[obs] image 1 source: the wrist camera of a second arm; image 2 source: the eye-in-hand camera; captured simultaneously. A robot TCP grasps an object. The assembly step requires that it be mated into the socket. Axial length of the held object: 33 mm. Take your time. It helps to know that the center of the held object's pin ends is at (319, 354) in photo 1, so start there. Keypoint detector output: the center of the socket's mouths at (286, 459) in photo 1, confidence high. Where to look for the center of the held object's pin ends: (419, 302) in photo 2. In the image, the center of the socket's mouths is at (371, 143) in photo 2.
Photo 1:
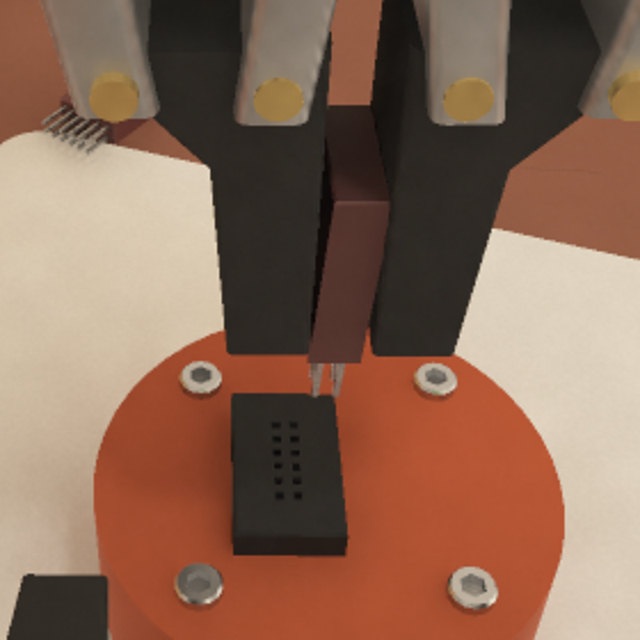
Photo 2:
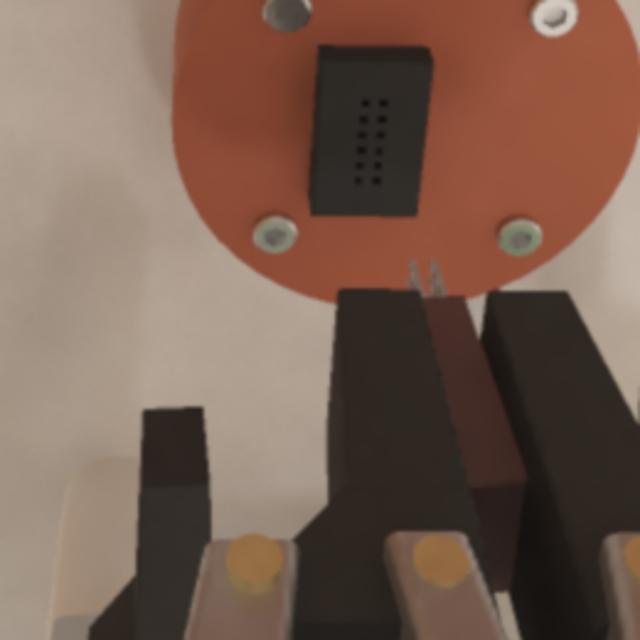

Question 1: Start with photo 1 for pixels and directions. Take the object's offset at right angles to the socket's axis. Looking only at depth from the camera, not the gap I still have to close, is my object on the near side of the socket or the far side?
It's on the near side.

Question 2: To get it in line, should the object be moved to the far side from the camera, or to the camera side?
To the far side from the camera, 5 mm.

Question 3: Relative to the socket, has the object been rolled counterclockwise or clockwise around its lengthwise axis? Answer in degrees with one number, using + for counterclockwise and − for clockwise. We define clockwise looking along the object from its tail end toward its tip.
3

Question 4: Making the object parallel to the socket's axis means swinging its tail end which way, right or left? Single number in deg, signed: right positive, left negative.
-3

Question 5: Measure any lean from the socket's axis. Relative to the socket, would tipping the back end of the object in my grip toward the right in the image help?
No

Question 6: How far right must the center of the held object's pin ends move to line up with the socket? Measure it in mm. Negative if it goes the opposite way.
-3

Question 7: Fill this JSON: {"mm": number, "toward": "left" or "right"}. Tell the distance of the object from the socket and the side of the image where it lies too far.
{"mm": 3, "toward": "right"}

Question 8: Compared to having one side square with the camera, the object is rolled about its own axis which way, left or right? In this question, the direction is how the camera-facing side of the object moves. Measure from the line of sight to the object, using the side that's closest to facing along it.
Right

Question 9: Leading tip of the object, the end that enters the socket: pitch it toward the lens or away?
Toward the lens

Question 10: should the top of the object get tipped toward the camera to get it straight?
no
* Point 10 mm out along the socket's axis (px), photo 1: (290, 413)
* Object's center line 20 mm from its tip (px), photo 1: (339, 239)
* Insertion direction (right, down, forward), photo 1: [0.02, 0.74, 0.67]
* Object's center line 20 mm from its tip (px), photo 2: (458, 434)
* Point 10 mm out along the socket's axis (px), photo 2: (380, 184)
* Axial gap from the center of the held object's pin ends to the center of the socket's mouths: 27 mm
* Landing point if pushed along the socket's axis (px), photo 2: (387, 173)
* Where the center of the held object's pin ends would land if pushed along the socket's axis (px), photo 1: (307, 488)
